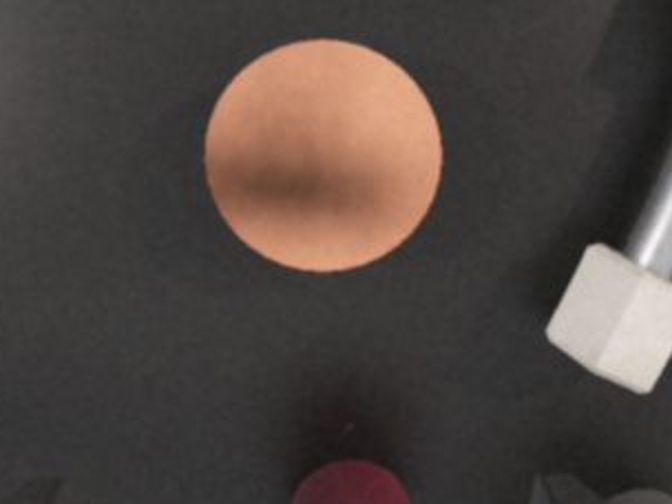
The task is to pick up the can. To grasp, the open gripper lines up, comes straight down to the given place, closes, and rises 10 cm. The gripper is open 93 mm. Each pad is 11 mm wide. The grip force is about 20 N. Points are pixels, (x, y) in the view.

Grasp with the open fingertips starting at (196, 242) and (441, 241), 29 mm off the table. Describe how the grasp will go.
It slips out as the fingers close.
